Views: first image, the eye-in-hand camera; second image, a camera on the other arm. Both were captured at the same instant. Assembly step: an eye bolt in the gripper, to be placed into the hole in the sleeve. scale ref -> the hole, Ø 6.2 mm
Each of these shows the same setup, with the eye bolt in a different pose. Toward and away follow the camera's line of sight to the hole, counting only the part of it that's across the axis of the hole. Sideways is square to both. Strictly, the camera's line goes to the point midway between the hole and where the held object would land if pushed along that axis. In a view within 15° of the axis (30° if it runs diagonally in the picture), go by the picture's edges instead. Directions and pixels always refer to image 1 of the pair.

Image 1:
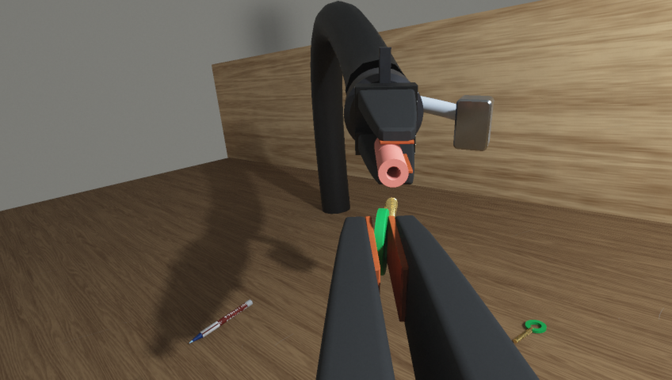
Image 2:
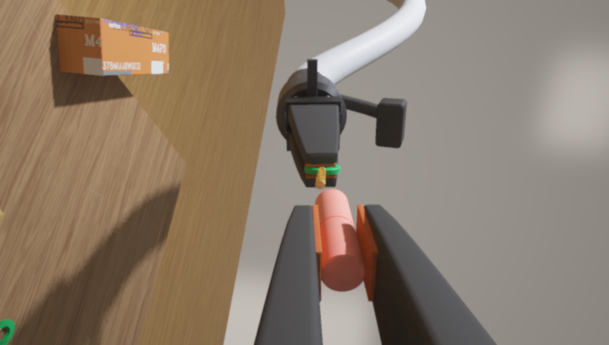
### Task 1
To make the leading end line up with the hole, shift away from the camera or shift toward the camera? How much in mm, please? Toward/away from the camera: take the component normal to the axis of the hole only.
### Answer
2.9 mm toward

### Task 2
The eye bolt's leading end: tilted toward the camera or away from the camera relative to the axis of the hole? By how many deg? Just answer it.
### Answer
7° away

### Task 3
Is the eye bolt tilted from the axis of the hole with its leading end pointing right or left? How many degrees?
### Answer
8° right

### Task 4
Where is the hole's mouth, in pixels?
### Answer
(393, 173)

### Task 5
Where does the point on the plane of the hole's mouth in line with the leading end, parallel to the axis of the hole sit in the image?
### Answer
(387, 180)

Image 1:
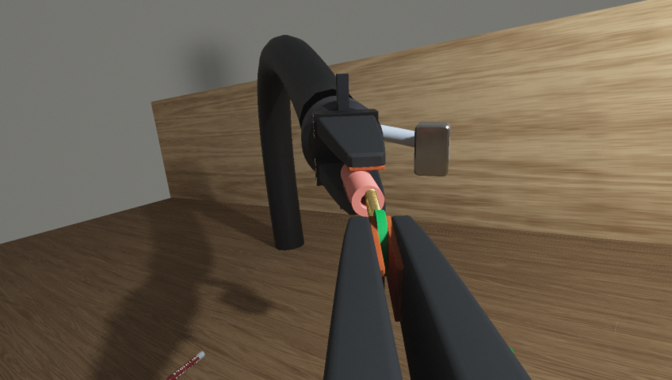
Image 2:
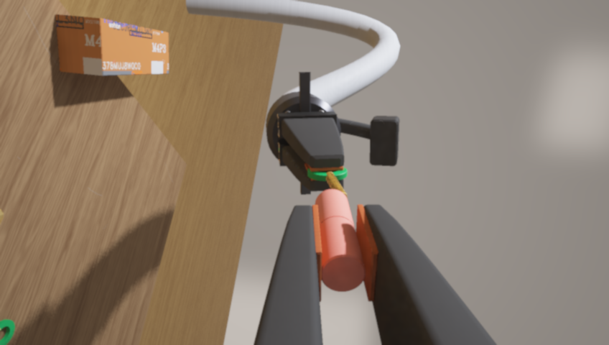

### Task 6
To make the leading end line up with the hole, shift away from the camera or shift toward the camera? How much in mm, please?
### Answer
4.6 mm away

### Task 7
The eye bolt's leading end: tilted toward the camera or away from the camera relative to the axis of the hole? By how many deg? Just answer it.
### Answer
3° toward

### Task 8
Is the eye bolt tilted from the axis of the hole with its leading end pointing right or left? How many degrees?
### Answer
7° right

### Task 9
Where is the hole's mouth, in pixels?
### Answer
(368, 201)

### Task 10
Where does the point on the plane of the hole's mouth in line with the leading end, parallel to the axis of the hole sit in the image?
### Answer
(368, 189)

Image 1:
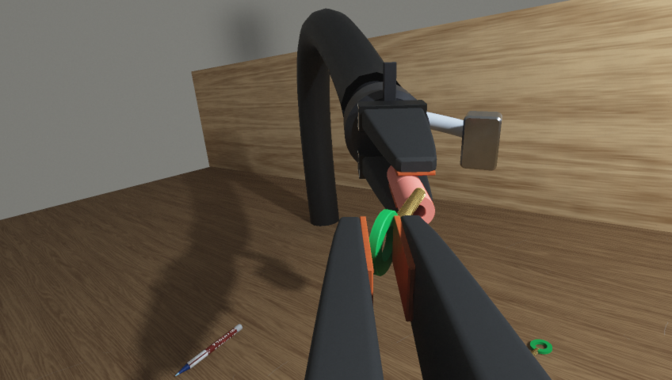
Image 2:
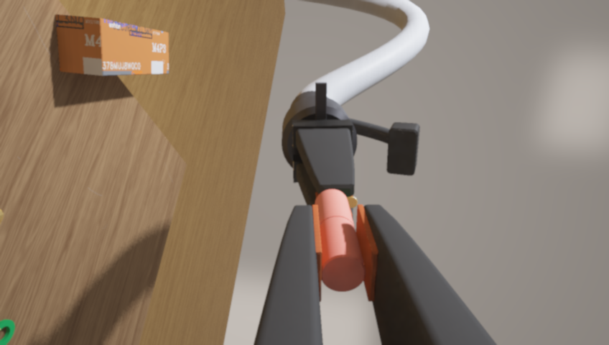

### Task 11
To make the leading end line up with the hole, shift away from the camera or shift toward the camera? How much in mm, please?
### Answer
8.0 mm away

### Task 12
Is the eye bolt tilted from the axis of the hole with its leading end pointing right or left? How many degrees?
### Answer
27° right

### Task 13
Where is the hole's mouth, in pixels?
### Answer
(417, 212)

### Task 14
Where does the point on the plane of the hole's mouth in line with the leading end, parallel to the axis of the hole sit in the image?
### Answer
(419, 191)

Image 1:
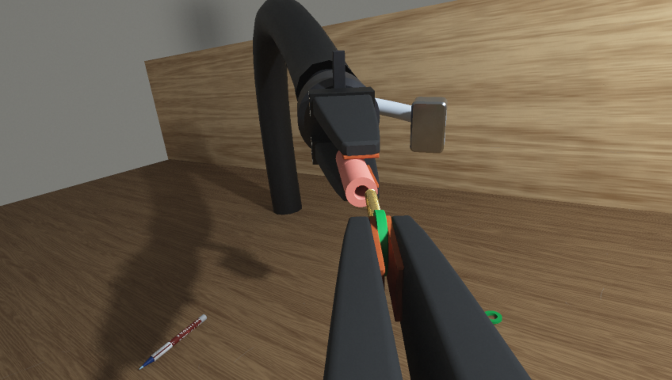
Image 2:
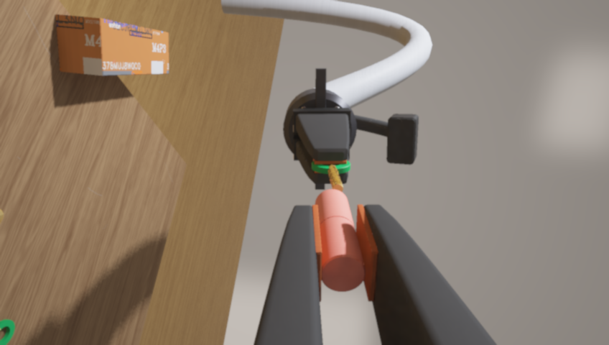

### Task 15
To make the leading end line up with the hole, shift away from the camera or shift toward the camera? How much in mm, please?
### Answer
2.8 mm away

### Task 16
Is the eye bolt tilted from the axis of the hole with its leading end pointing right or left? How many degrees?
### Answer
5° right

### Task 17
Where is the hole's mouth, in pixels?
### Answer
(361, 192)

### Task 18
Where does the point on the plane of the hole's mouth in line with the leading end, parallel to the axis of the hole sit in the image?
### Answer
(366, 184)

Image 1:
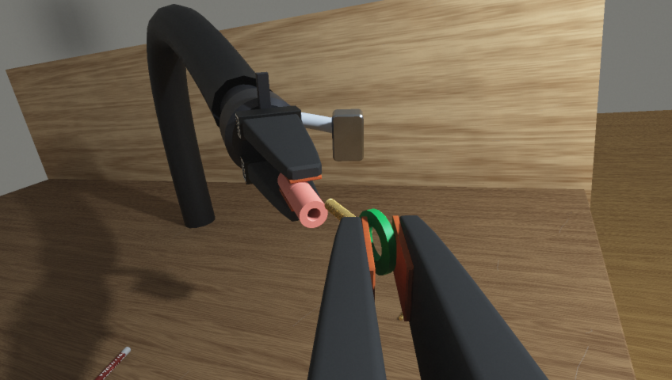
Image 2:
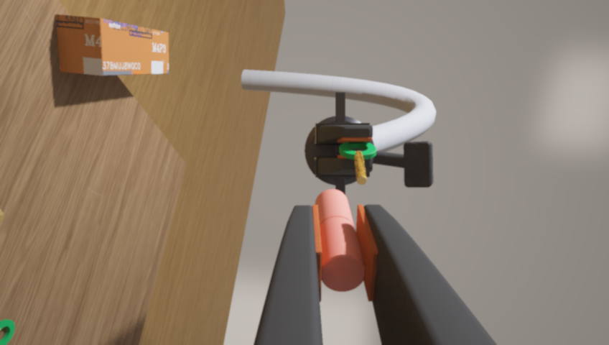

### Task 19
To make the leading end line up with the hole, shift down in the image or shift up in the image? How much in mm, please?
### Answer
16.7 mm down

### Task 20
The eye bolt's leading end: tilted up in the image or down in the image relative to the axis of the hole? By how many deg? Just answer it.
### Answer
5° down

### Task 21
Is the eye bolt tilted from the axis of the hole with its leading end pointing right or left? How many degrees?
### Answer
4° left

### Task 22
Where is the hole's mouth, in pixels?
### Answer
(313, 214)

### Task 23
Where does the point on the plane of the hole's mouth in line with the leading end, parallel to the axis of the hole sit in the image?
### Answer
(312, 182)

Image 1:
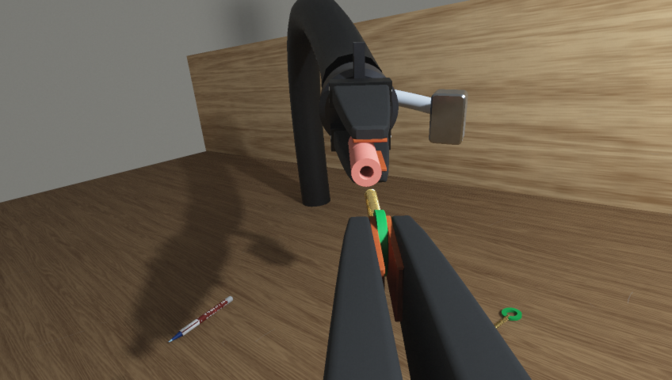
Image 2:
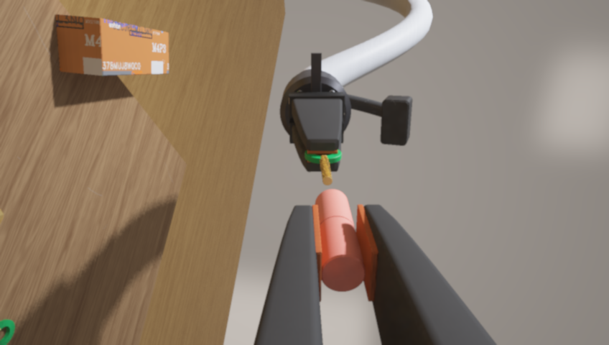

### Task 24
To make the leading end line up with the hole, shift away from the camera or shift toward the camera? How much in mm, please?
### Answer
0.0 mm

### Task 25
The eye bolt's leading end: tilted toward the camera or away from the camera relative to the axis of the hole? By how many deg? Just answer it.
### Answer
0°

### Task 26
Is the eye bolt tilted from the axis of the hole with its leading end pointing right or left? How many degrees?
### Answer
0°

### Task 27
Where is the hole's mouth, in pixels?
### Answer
(366, 172)

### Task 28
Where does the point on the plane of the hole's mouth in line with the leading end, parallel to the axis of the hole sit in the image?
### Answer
(366, 172)
